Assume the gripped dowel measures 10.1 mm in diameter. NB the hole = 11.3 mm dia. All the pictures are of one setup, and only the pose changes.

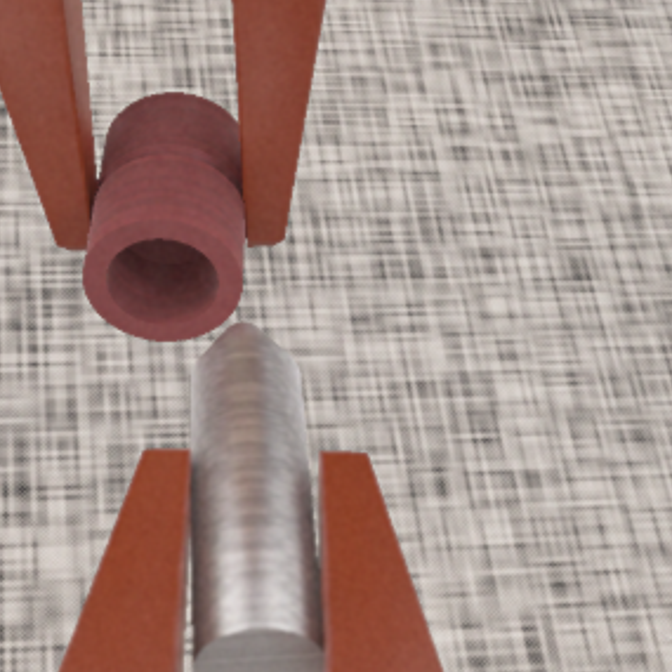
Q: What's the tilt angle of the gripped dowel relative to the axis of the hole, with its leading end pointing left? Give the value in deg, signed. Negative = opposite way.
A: 4
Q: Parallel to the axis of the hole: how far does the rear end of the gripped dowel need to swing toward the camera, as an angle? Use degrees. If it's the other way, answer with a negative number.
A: -2
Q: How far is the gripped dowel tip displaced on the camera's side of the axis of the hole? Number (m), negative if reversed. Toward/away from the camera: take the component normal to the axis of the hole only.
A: 0.003
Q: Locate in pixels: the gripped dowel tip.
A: (242, 338)
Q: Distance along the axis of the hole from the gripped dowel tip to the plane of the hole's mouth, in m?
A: 0.011 m

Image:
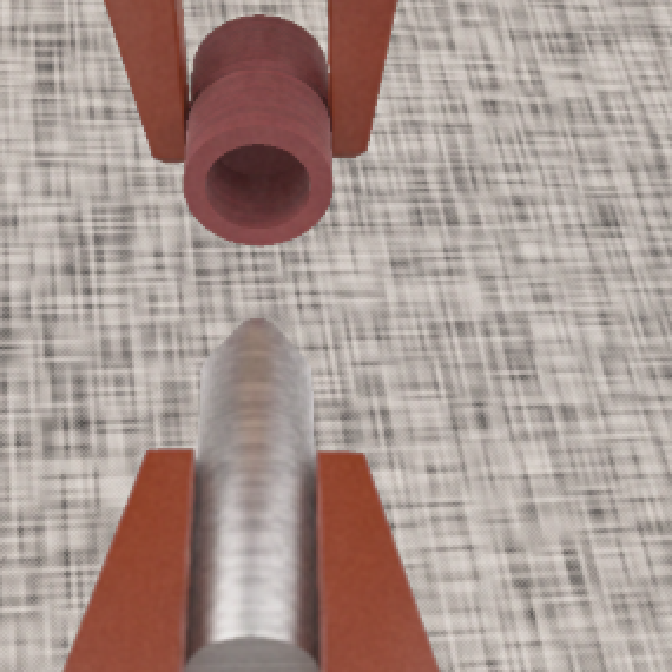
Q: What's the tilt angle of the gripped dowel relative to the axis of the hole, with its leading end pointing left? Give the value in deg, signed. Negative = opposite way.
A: 0
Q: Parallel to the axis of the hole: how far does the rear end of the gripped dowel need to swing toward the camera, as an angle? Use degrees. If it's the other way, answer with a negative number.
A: 0
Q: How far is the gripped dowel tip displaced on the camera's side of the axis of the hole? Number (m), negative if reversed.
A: 0.002
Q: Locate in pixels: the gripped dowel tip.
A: (257, 333)
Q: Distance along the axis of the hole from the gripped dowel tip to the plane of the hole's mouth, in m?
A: 0.025 m

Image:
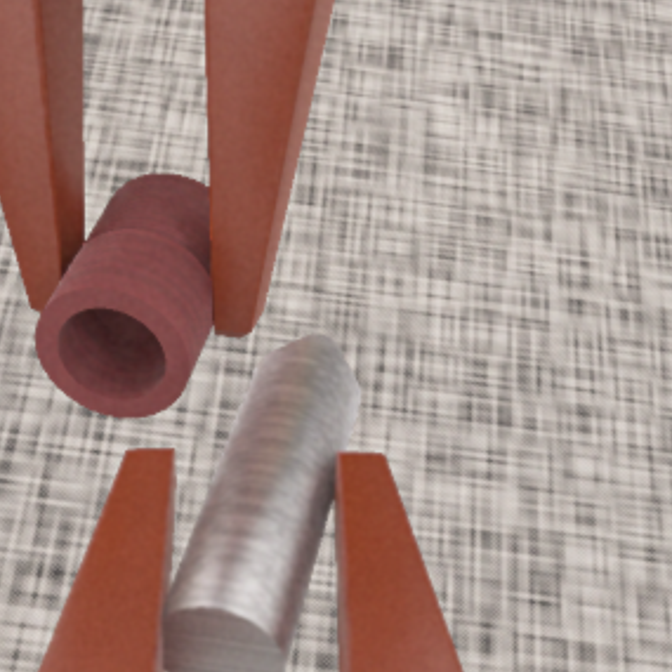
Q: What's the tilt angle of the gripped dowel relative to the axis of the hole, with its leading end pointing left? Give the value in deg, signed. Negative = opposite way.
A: 0
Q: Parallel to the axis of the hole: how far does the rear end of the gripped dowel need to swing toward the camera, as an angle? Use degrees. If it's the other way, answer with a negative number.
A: 0
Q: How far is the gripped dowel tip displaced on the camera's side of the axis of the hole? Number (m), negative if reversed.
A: 0.012
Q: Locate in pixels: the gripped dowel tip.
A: (319, 350)
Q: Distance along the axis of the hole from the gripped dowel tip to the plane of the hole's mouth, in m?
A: 0.001 m

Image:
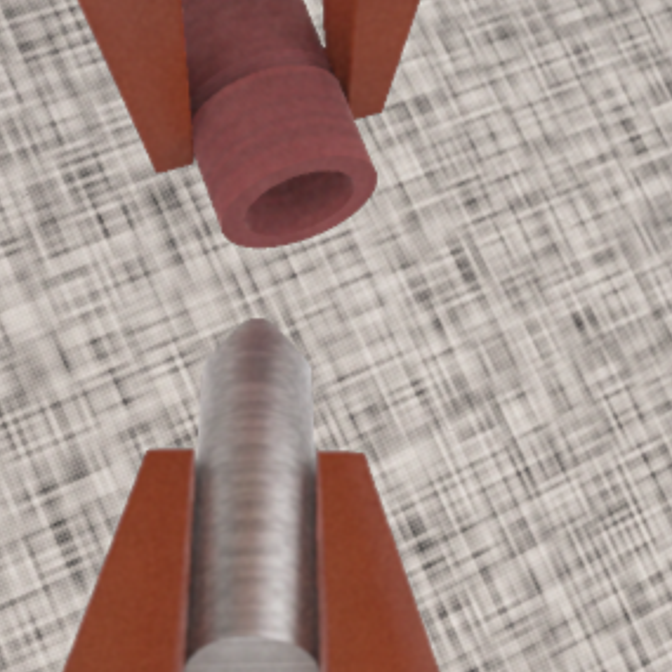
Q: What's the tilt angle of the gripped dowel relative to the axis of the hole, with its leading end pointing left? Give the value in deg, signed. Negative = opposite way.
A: -13
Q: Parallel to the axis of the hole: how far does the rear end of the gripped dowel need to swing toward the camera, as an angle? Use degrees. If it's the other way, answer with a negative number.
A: -27
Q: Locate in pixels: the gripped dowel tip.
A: (257, 333)
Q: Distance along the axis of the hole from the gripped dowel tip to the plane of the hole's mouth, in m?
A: 0.012 m

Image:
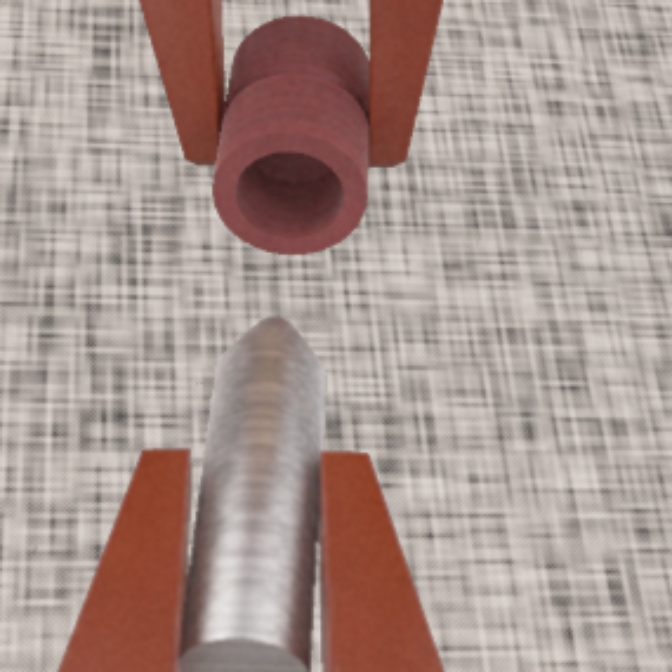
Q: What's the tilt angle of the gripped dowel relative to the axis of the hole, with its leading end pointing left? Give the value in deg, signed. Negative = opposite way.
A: 0
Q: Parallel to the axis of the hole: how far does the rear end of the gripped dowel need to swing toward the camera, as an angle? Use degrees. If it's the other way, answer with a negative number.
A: 0
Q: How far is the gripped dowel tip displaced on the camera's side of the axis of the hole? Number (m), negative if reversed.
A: 0.000
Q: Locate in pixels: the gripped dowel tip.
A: (274, 332)
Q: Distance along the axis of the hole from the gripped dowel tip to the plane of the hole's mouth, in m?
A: 0.021 m

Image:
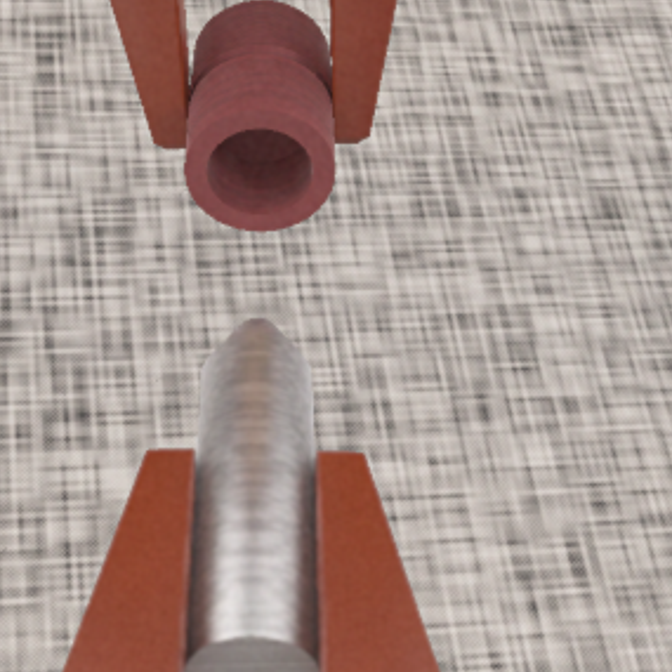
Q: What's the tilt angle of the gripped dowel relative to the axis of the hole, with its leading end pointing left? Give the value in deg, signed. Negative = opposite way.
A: 0
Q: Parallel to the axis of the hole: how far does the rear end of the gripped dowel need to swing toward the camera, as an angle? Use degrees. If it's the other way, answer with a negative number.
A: 0
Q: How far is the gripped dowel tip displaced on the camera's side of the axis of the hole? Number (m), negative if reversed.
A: 0.000
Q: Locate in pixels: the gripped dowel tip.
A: (257, 333)
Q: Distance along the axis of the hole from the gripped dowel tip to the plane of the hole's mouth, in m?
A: 0.025 m
